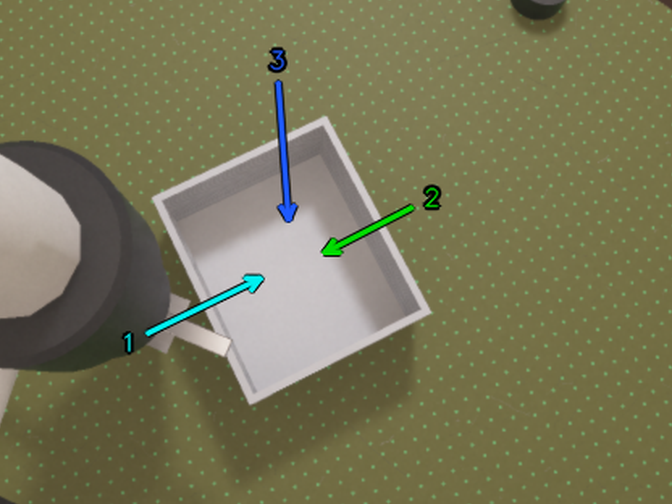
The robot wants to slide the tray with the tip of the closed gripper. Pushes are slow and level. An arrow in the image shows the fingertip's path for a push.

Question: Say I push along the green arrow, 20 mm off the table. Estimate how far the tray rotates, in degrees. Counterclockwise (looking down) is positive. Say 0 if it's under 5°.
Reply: 0
